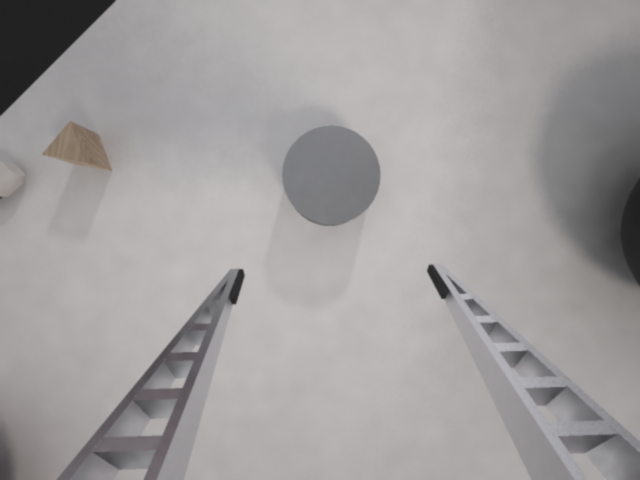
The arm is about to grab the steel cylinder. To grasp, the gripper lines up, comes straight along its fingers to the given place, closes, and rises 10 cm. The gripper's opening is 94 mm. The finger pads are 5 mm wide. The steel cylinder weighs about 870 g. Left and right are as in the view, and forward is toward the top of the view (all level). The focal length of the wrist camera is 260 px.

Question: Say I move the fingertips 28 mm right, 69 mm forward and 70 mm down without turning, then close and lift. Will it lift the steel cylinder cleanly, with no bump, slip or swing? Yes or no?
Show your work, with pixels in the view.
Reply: Open fingertips: [304, 170] and [424, 168]
Their height above the table: 10 mm
Way in: a finger hits the steel cylinder at [300, 186].
Answer: No

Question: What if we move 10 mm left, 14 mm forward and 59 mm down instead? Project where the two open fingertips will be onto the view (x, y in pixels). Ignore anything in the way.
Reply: [253, 242] and [380, 239]

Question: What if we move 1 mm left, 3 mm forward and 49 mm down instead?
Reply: [262, 257] and [395, 254]

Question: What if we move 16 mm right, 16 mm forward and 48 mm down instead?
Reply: [287, 239] and [421, 236]

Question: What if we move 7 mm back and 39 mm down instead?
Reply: [260, 274] and [402, 271]

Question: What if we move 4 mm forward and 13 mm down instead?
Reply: [250, 262] and [417, 258]
